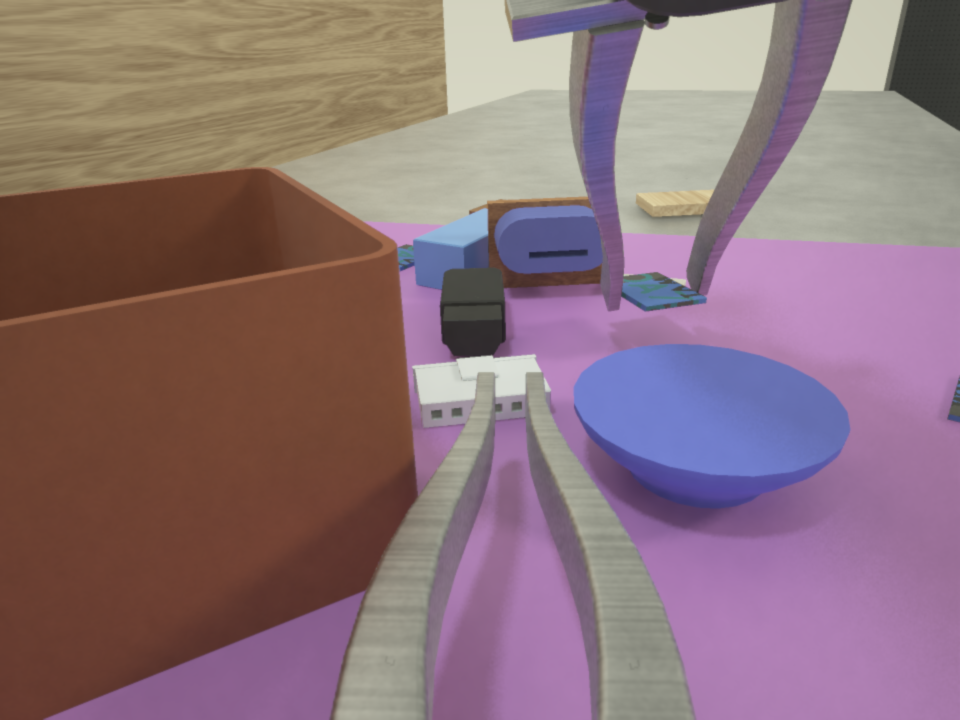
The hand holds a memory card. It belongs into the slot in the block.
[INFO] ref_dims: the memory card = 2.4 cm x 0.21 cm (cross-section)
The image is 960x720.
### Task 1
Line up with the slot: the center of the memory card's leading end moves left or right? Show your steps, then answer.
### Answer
Leading end at [629, 277], slot at [558, 254]
Gap along the axis ≈ 29.7 mm
Pushed straight in, it lands at [610, 254]
Its miss has a component of 52.2 px right
Scale that way ≈ 2.37 px/mm
Offset = 52.2 / 2.37 = 22.0 mm
Answer: Left
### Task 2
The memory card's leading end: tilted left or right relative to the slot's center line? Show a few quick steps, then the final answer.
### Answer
Leading end at [629, 277]
30 mm back along its center line: [673, 302]
If it were straight, that would be at [652, 306]
The difference has a component of 21.9 px right
At about 2.88 px/mm, that's 21.9 / 2.88 = 7.6 mm
Its rear end leans asin(7.6 / 30) = 15° that way, so its leading end points left
Answer: Left
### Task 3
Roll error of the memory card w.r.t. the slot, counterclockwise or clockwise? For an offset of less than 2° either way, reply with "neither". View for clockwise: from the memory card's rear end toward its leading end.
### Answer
neither
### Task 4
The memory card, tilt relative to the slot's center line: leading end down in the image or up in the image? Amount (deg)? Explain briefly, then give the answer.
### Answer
Leading end at [629, 277]
30 mm back along its center line: [673, 302]
If it were straight, that would be at [652, 306]
The difference has a component of 2.4 px up in the image
At about 2.76 px/mm, that's 2.4 / 2.76 = 0.9 mm
Its rear end leans asin(0.9 / 30) = 2° that way, so its leading end points down in the image
Answer: 2° down
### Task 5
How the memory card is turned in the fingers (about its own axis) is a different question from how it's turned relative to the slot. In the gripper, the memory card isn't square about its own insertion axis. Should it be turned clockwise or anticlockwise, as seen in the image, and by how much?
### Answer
anticlockwise, 8°
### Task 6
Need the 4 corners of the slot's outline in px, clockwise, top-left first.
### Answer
[528, 252], [588, 249], [587, 256], [528, 258]
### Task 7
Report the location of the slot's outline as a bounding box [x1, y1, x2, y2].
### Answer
[528, 249, 588, 258]
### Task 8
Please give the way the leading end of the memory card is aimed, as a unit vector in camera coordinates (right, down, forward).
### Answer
[-0.32, -0.39, 0.86]
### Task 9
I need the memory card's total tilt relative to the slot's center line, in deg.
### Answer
15
